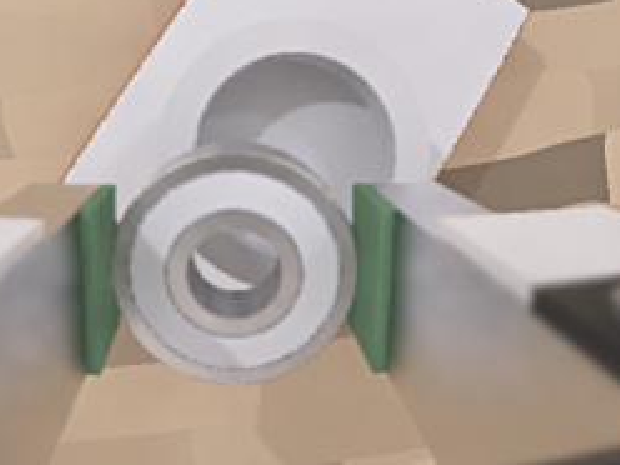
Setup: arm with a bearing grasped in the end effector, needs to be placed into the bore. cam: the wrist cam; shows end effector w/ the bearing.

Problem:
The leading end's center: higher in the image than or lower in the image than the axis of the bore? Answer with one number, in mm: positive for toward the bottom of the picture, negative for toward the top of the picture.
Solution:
15.6
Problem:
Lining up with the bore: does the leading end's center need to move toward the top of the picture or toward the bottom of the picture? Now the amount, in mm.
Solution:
up, 15.6 mm
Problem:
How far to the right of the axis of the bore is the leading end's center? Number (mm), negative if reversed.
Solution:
-11.2
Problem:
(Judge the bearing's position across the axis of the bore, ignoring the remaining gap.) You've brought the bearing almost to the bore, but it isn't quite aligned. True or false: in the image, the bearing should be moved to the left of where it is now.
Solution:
False
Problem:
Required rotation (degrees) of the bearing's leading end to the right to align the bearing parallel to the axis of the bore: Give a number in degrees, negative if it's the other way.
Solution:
-3
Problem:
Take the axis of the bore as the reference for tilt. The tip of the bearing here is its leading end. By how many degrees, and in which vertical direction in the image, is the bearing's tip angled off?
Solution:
8° up
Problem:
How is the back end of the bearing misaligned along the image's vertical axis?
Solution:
Tilted down
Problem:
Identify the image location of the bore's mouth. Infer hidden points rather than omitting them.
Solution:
(296, 154)
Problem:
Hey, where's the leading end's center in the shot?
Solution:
(235, 250)
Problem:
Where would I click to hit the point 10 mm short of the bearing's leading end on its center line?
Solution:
(234, 270)
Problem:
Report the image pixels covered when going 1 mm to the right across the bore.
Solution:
5.6
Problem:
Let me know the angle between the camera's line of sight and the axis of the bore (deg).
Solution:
7°
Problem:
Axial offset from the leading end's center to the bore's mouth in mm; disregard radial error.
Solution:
Hard to tell from nearly end-on: about 5 to 18 mm. A side view would help.
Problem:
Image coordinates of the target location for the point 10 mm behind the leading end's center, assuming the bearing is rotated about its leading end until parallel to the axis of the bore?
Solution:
(237, 260)
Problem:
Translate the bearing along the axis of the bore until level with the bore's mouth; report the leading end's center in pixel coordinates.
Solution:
(234, 242)
